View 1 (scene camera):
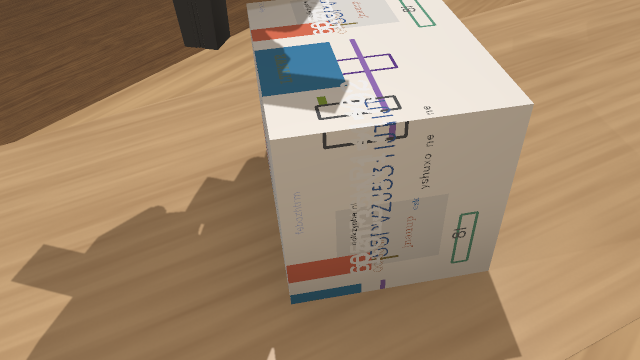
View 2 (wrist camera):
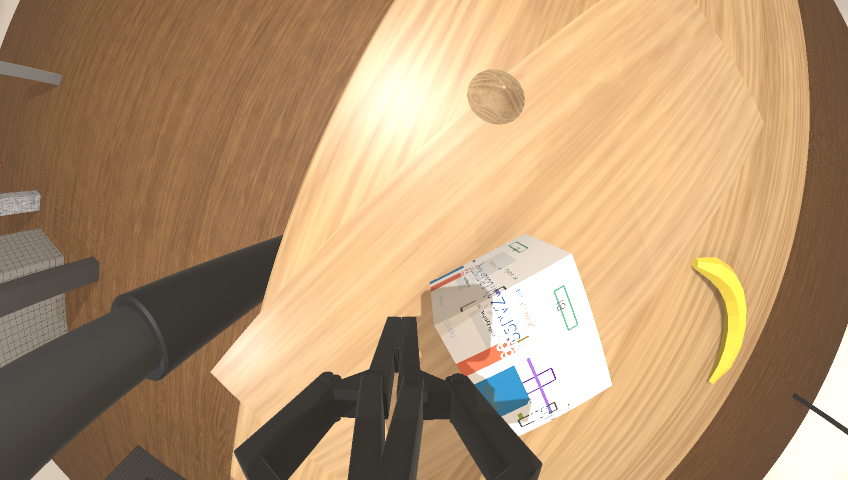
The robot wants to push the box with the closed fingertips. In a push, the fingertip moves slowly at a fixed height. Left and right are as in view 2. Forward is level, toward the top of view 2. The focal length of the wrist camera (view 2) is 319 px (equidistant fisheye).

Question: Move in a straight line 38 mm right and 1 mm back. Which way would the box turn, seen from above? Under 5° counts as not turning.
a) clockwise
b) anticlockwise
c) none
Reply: a

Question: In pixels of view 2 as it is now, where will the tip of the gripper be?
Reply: [476, 328]

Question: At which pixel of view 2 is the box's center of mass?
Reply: [517, 333]
